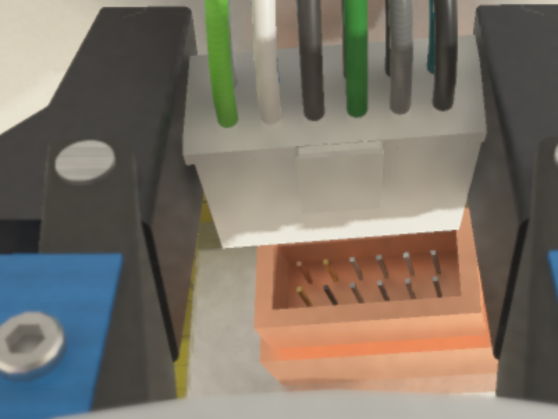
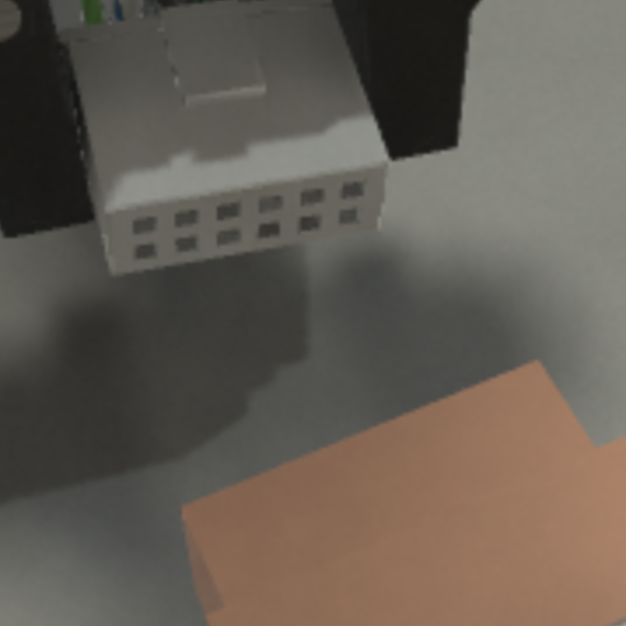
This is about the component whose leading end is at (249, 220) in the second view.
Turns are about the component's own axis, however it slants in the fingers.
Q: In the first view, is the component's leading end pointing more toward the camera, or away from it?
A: Away
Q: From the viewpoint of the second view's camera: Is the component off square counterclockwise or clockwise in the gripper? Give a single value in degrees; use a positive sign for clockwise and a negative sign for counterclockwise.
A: 4
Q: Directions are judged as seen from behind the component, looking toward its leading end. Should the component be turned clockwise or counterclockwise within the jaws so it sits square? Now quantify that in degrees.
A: 4° clockwise
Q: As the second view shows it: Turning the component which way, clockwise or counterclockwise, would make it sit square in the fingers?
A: Counterclockwise
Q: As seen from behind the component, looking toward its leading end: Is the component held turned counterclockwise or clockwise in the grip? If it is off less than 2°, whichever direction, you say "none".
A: Counterclockwise
